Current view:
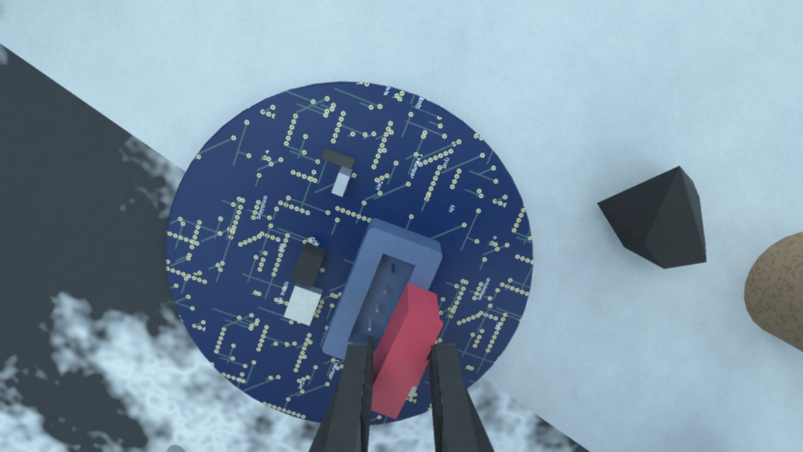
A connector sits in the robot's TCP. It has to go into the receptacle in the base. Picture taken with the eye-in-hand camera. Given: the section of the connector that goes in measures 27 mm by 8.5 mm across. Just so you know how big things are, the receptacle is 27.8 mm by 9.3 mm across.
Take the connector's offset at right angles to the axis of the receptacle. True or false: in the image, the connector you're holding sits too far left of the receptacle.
False
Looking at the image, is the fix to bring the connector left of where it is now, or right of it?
The fix is to bring it left.
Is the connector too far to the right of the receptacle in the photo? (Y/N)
Y
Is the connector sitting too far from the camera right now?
Yes
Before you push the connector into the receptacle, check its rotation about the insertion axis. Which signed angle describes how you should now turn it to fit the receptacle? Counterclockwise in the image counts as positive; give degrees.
+2°
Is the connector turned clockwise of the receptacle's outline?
Yes.
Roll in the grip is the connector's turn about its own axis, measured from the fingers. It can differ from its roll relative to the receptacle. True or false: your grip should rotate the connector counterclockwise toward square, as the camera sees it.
True
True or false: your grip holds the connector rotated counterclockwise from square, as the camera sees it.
False
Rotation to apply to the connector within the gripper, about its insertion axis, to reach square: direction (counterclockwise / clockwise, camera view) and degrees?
counterclockwise, 23°
